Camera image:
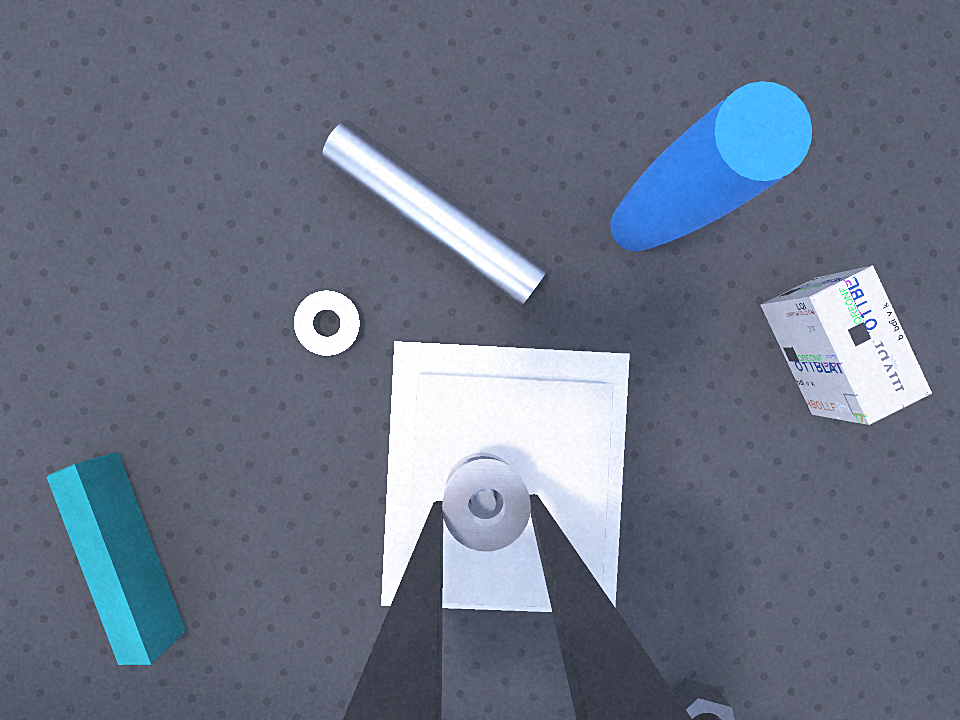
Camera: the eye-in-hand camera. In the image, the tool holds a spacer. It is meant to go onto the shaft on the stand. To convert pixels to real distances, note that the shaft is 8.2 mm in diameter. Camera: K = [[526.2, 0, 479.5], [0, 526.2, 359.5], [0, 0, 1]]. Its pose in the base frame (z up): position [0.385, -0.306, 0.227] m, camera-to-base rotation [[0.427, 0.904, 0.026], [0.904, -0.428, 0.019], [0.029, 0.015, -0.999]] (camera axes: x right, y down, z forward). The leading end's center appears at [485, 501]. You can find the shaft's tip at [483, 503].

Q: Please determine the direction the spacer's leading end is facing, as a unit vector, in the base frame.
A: [0.01, -0.01, -1.00]
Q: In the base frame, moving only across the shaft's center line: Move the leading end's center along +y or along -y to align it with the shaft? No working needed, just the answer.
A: -y
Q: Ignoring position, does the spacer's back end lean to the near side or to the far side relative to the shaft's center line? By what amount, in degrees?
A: near side, 1°
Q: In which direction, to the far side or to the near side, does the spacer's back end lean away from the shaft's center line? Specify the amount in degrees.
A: near side, 1°
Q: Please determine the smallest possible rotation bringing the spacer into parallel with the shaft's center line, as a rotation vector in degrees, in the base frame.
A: [1, 0, 0]
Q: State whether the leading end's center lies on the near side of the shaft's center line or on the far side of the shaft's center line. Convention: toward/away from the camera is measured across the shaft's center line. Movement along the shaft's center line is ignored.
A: near side
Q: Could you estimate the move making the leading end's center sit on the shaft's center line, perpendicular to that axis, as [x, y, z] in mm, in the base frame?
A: [3.3, -1.8, 0.0]
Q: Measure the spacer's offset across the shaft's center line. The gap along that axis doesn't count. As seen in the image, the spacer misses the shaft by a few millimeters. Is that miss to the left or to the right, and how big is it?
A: To the right, 1 mm
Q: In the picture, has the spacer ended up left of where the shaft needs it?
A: No
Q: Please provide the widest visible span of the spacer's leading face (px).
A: 85 px
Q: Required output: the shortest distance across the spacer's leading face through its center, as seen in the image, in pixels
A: 84 px
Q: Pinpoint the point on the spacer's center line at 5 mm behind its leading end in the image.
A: [486, 505]
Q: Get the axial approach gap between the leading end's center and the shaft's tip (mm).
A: 10 mm
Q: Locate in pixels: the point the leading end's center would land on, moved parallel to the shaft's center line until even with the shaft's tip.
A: [484, 492]
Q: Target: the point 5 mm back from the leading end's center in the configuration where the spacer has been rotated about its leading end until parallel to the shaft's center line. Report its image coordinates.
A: [486, 505]
